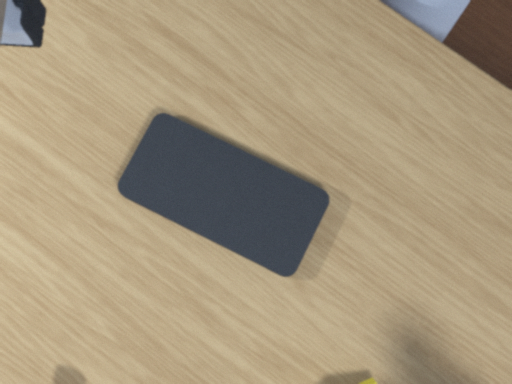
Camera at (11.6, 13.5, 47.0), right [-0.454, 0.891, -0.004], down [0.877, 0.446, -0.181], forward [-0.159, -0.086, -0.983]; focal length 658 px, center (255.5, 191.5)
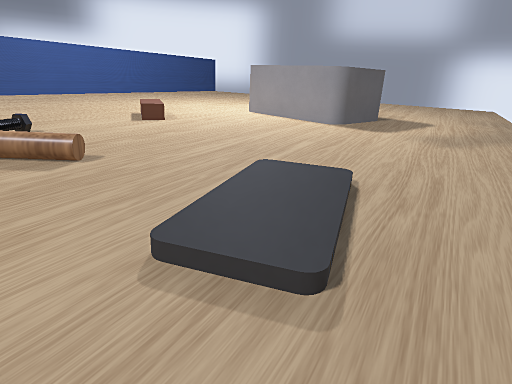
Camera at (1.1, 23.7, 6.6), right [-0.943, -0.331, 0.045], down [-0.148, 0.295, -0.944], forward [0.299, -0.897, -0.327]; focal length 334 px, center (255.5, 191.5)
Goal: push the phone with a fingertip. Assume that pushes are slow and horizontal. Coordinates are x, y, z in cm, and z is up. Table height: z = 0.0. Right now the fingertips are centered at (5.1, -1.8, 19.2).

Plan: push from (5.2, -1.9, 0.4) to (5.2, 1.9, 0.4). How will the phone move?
It slides along with almost no turn.
